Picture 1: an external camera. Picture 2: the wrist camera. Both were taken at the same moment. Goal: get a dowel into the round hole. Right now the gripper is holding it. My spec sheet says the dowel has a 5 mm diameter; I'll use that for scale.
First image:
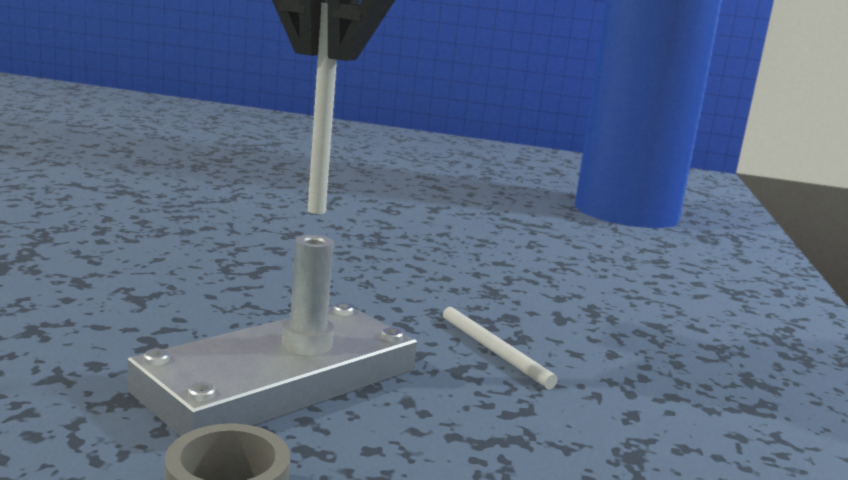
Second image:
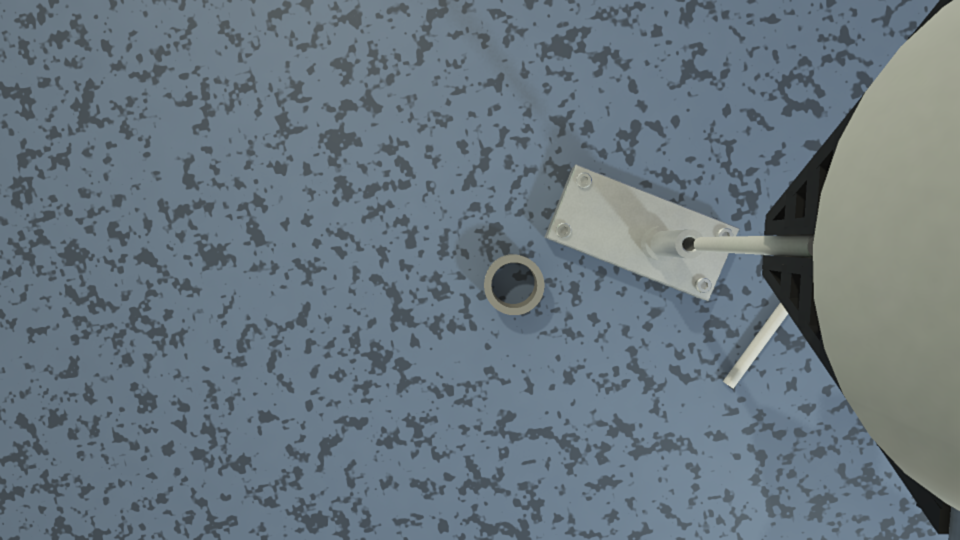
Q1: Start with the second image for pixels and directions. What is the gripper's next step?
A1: It's lined up and straight, so slide it straight in.
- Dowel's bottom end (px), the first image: [316, 211]
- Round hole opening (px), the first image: [314, 240]
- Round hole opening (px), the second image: [690, 244]
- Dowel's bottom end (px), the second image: [701, 244]
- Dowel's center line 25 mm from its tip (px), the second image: [741, 244]
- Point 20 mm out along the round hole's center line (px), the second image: [717, 244]
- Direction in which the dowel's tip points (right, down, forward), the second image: [0.03, -0.07, 1.00]
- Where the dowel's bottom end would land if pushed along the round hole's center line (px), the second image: [690, 244]
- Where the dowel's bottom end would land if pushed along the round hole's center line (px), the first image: [314, 240]

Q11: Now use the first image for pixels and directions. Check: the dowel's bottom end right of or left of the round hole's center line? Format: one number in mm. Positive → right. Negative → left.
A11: 0.0
